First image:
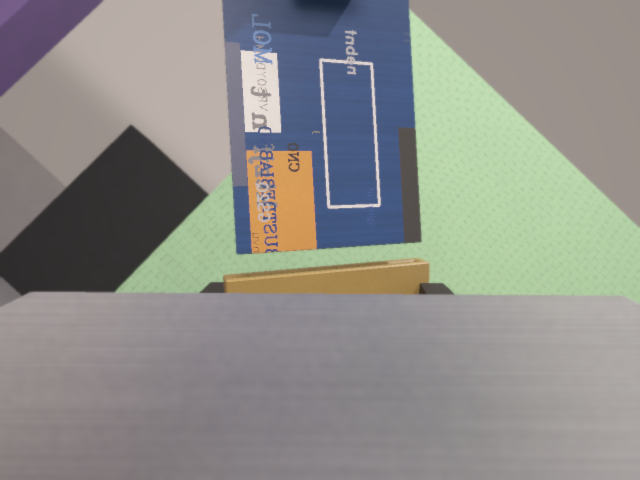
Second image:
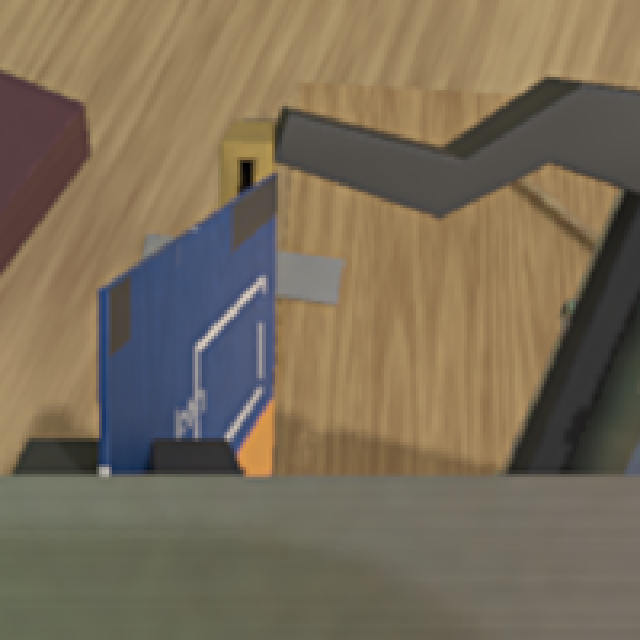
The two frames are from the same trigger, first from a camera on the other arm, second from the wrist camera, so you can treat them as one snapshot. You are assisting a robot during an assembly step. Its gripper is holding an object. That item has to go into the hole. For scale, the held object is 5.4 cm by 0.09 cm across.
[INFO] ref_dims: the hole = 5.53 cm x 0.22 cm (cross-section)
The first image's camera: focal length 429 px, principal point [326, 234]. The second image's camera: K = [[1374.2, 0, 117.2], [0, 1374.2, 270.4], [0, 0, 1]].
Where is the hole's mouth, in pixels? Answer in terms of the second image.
[241, 344]
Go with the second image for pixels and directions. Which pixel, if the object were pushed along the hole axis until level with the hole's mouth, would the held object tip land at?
[272, 347]
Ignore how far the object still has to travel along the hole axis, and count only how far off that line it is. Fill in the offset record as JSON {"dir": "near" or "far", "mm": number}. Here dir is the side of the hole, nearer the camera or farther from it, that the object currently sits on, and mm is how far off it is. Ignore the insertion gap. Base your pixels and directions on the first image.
{"dir": "near", "mm": 5}
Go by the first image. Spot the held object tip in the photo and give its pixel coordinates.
[335, 248]
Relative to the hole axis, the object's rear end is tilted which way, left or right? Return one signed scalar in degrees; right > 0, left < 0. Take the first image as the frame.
-2
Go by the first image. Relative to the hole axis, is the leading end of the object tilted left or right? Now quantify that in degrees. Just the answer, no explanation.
2 deg right
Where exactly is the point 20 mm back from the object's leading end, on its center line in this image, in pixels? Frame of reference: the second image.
[246, 395]
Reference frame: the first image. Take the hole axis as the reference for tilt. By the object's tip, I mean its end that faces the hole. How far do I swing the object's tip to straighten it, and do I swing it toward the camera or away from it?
8°, away from the camera
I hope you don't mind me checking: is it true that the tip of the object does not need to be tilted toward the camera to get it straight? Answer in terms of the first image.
Yes
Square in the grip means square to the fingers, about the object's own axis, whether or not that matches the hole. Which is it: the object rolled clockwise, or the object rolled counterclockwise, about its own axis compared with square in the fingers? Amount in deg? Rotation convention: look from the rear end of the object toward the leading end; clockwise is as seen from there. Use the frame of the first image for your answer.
0 deg
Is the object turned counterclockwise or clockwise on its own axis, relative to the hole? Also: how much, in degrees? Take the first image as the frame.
0 deg
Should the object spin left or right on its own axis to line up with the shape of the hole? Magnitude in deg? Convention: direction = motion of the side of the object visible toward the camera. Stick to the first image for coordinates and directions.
0 deg
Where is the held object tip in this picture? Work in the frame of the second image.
[271, 358]
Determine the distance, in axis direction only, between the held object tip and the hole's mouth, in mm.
7
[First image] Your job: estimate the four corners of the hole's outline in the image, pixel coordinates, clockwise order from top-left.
[234, 275], [413, 259], [417, 261], [235, 277]
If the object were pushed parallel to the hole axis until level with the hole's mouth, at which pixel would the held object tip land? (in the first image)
[335, 271]
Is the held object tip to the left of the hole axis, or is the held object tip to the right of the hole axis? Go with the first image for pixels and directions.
Right
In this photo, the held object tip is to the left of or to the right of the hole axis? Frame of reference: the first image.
Right
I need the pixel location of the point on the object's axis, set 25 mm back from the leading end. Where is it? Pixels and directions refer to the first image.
[330, 157]
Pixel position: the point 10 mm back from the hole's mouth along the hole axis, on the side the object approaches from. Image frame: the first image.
[330, 233]
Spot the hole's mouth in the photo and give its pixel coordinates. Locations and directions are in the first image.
[331, 267]
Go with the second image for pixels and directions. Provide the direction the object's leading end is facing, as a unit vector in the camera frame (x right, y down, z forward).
[0.27, -0.18, 0.95]
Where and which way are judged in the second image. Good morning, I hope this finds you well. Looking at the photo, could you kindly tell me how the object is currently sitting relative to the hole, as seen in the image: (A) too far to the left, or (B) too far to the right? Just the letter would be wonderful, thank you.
B
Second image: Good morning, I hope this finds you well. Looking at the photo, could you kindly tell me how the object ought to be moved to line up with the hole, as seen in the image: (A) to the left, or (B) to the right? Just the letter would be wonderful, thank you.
A
